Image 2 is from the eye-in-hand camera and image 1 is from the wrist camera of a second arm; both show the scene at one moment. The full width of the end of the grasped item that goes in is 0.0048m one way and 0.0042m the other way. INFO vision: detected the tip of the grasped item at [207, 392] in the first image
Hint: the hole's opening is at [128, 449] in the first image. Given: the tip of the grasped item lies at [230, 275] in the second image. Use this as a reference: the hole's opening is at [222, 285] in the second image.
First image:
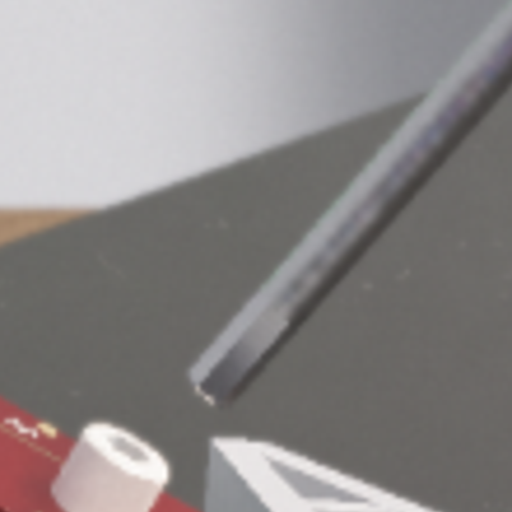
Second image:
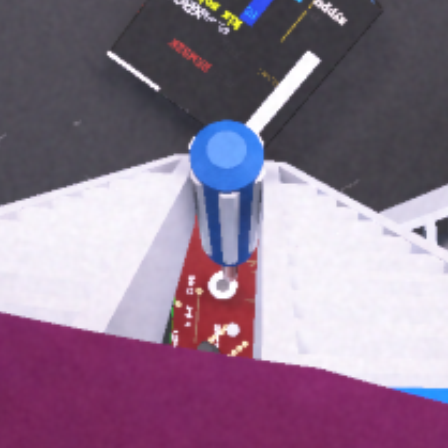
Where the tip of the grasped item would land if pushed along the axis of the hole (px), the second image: [230, 275]
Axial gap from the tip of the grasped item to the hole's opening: 8.9 mm
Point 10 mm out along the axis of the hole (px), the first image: [182, 357]
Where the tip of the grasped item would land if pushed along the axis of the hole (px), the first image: [158, 475]

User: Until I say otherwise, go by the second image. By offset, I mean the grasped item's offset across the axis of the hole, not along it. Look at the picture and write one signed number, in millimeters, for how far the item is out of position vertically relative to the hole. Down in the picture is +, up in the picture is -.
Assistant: -3.2 mm

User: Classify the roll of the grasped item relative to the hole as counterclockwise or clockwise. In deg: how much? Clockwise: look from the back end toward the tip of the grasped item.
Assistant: Hard to tell from this view: somewhere between 27 degrees clockwise and 6 degrees counterclockwise. A closer look or another angle would help.
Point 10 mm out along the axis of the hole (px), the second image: [222, 285]

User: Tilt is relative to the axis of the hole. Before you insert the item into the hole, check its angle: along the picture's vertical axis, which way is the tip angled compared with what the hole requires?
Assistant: Down

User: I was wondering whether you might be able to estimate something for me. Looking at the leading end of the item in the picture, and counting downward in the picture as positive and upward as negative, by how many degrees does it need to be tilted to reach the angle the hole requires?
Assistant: -10°
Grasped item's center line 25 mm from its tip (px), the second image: [229, 259]

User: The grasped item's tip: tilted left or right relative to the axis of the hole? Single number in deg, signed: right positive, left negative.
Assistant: 0

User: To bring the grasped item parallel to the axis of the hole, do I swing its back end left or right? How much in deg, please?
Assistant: 0 degrees
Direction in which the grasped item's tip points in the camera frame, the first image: [-0.61, 0.75, 0.24]
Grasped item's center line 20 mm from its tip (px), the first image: [355, 222]
